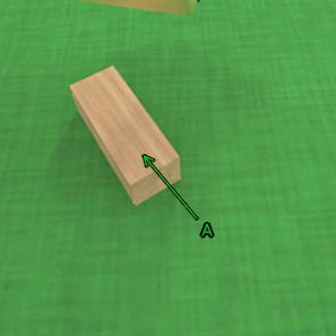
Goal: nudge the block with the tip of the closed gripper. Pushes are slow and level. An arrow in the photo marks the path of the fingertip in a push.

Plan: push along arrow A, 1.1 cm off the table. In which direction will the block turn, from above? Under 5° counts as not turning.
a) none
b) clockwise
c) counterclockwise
a
